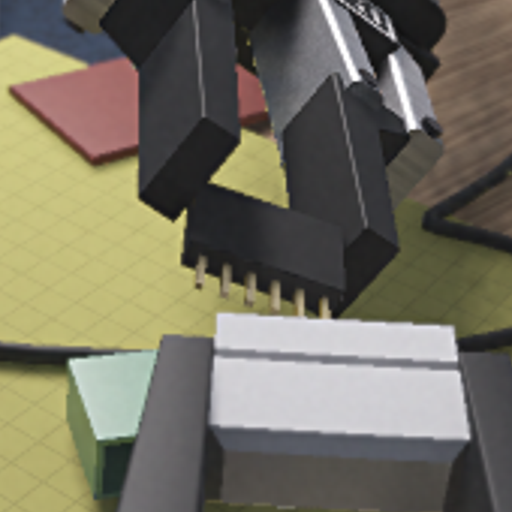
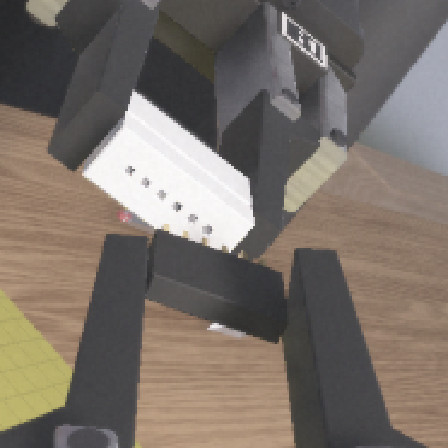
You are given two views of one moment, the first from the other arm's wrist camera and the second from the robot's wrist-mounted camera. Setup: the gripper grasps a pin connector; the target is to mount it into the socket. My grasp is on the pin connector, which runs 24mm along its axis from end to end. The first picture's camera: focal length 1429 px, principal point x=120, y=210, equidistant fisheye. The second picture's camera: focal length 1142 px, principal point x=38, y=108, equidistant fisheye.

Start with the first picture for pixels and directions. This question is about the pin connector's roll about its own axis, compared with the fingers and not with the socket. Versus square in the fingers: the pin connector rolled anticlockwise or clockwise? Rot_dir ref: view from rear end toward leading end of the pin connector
Clockwise

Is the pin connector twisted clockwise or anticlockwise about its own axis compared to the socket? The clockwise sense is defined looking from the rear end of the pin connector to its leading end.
Anticlockwise

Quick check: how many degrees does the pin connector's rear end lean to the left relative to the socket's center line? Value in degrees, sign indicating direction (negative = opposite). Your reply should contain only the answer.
0

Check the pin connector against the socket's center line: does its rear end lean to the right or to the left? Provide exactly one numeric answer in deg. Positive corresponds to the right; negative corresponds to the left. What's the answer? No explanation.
0

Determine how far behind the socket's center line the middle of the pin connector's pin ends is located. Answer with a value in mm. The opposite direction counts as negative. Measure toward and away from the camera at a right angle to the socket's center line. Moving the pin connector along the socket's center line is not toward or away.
-2.1

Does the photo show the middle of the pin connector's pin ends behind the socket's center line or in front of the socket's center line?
In front
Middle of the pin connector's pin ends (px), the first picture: x=262, y=307
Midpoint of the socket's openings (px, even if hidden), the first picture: x=331, y=356
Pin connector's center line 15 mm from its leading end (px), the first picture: x=263, y=246
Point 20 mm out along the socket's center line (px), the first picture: x=328, y=269
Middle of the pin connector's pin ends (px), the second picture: x=214, y=244
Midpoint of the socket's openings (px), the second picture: x=168, y=201
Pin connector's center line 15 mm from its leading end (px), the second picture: x=215, y=284
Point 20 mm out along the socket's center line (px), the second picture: x=166, y=250
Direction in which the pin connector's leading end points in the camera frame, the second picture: [0.13, -0.31, 0.94]
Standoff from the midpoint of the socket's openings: 7.8 mm
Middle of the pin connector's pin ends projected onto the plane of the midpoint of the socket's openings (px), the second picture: x=213, y=225
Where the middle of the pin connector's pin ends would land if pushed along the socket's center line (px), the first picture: x=261, y=342
